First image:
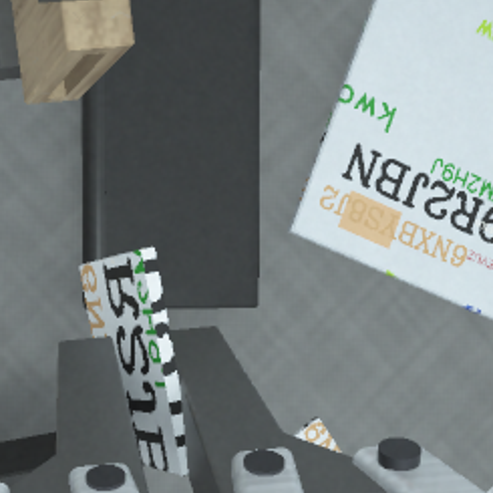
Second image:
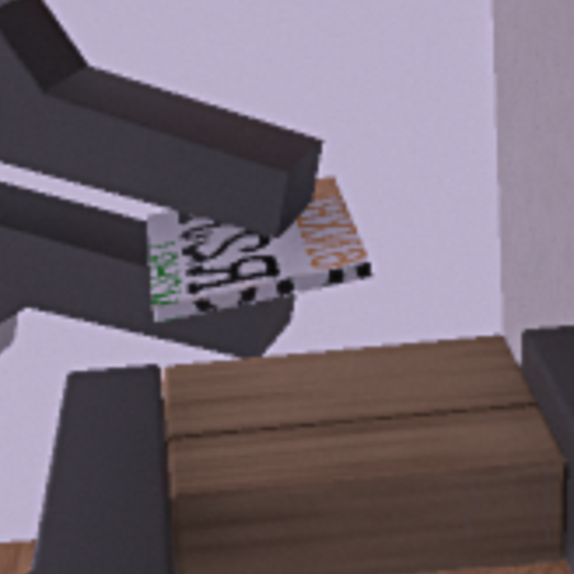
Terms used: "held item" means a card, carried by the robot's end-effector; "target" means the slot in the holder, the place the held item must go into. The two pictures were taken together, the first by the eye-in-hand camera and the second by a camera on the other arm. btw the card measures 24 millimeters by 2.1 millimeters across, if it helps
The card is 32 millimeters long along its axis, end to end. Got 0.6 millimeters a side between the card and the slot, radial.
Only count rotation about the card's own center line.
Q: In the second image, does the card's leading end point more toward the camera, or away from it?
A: toward
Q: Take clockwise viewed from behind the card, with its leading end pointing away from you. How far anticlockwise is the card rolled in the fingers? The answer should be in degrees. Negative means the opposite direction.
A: -19
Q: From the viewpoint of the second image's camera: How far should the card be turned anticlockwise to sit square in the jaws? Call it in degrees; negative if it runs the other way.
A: -19
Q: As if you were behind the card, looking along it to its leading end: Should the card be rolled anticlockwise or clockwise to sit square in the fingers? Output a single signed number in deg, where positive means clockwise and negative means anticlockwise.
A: -19
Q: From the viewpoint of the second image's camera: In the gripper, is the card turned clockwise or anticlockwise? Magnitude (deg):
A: anticlockwise, 19°
